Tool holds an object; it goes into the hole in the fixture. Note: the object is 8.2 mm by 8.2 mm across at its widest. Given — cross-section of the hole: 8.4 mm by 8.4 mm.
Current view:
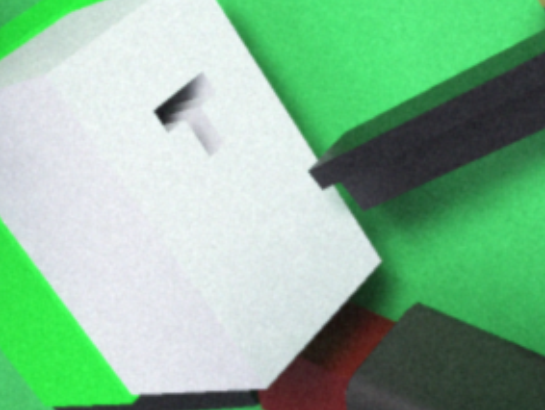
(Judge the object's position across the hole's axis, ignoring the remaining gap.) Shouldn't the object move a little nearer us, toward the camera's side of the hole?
Yes
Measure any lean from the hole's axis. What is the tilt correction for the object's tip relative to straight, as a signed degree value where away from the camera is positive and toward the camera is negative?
+1.5°
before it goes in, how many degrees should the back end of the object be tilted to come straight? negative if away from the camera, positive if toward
+1.5°
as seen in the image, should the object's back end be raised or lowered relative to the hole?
it should be lowered.
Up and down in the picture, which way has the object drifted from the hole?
Down
